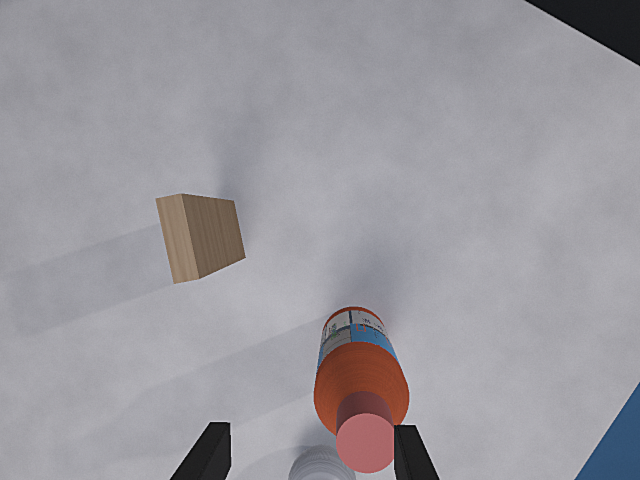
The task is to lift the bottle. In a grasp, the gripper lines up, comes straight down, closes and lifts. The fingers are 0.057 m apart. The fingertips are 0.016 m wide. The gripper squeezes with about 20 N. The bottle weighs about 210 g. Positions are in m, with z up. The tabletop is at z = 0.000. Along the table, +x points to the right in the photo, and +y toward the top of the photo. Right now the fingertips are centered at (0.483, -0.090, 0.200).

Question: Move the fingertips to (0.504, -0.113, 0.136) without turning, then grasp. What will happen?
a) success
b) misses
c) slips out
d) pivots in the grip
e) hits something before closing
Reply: a

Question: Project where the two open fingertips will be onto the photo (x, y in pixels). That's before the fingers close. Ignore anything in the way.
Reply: (305, 418) and (418, 420)

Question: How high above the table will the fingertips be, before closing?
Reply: 0.136 m
